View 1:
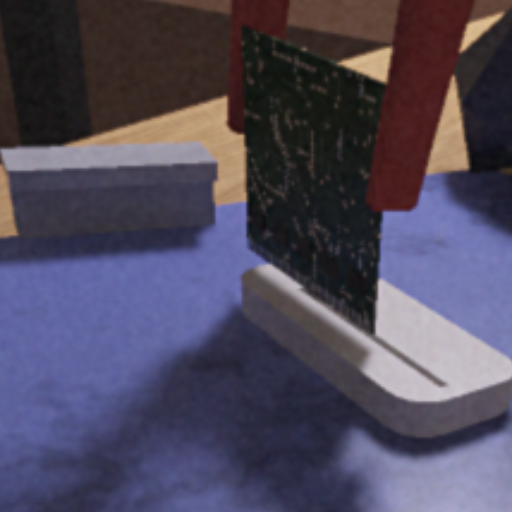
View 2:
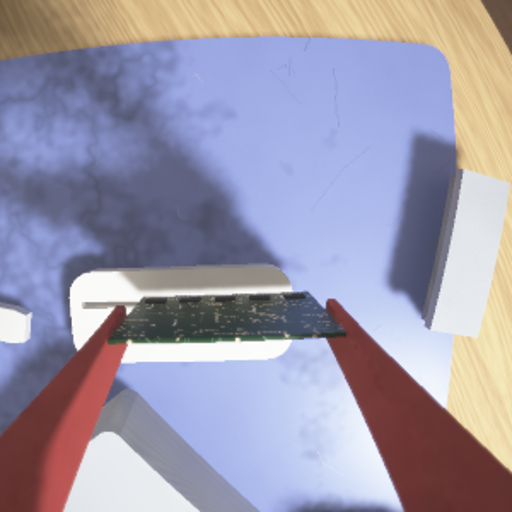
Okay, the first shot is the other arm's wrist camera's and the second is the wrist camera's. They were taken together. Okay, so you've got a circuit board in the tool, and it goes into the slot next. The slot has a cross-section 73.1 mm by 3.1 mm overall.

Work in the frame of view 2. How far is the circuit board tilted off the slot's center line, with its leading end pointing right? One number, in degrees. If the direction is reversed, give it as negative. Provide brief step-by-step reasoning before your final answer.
Leading end at [225, 295]
50 mm back along its center line: [226, 325]
If it were straight, that would be at [227, 325]
The difference has a component of 0.8 px left
At about 3.05 px/mm, that's 0.8 / 3.05 = 0.3 mm
Its back end leans asin(0.3 / 50) = 0° that way
Final answer: 0
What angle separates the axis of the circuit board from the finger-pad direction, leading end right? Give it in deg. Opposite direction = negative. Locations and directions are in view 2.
0
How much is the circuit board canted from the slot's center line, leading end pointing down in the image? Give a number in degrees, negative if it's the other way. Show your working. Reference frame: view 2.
Leading end at [225, 295]
50 mm back along its center line: [226, 325]
If it were straight, that would be at [227, 325]
The difference has a component of 0.3 px up in the image
At about 2.94 px/mm, that's 0.3 / 2.94 = 0.1 mm
Its back end leans asin(0.1 / 50) = 0° that way
Final answer: 0
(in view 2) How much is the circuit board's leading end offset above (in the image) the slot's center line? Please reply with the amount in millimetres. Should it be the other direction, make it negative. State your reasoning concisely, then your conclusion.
Leading end at [225, 295], slot at [161, 303]
Gap along the axis ≈ 3.7 mm
Pushed straight in, it lands at [225, 294]
Its miss has a component of 9.9 px up in the image
Scale that way ≈ 2.23 px/mm
Offset = 9.9 / 2.23 = 4.4 mm
Final answer: +4.4
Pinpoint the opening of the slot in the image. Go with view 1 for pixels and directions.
[367, 333]
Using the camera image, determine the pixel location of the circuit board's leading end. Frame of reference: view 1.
[306, 288]
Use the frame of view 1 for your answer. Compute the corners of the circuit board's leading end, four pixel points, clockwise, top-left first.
[249, 250], [253, 249], [372, 332], [367, 333]
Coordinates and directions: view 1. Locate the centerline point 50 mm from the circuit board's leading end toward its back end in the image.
[308, 118]
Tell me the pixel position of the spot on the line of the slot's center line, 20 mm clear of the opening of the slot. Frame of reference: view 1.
[371, 268]
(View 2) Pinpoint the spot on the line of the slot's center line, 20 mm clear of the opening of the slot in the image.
[155, 314]
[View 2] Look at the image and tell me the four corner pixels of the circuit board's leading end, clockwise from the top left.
[146, 296], [304, 291], [304, 294], [146, 299]
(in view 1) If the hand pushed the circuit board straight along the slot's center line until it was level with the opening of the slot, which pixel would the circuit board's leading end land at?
[306, 299]
